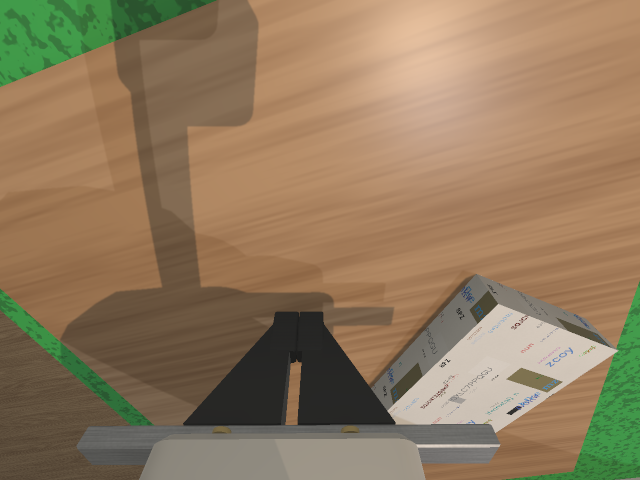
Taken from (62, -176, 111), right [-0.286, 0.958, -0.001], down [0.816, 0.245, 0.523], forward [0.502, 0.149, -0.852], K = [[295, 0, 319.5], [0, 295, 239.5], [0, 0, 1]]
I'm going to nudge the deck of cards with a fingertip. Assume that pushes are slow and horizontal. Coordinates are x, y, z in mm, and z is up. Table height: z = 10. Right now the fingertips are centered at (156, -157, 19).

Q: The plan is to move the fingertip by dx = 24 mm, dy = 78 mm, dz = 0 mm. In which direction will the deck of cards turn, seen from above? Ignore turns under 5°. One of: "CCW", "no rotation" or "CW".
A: CCW

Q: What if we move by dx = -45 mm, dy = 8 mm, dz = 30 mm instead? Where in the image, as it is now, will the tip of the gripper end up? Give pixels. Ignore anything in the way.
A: (363, 292)

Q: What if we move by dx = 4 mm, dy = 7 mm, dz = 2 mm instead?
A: (313, 331)
